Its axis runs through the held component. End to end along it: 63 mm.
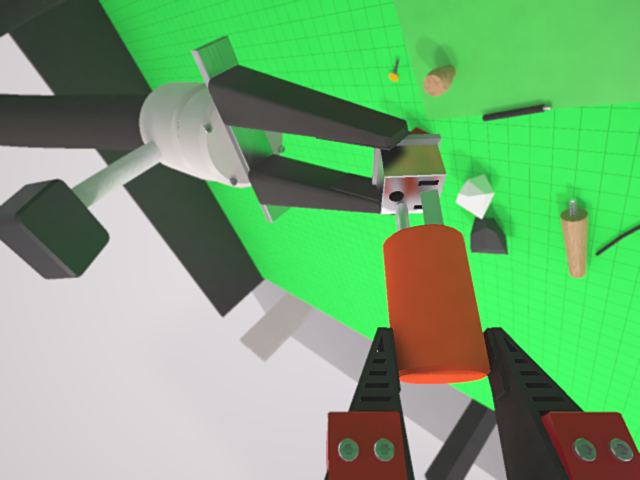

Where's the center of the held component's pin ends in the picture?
(416, 203)

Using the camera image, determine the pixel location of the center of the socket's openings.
(412, 195)

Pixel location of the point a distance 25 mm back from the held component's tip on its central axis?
(425, 262)

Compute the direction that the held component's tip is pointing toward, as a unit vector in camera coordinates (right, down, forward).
[0.00, -0.88, 0.48]

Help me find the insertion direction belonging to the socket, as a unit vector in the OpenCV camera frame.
[0.00, -0.78, 0.63]

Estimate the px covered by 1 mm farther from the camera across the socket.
1.8

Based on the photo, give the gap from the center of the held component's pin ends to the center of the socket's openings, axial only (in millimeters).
1.8

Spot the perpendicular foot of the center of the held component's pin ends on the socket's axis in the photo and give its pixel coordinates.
(412, 199)

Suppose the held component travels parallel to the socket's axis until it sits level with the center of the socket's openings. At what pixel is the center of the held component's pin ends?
(415, 199)

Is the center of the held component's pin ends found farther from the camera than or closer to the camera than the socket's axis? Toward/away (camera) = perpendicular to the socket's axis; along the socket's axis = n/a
Farther

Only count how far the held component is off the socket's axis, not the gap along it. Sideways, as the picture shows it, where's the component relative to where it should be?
Too far right

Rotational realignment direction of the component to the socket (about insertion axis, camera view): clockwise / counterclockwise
clockwise

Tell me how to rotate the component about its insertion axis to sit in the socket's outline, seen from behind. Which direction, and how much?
Clockwise, 16 degrees

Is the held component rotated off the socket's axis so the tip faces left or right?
Right

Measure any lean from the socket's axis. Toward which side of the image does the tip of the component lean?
Right

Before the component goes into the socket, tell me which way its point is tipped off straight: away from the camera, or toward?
Toward

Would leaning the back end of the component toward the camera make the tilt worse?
No
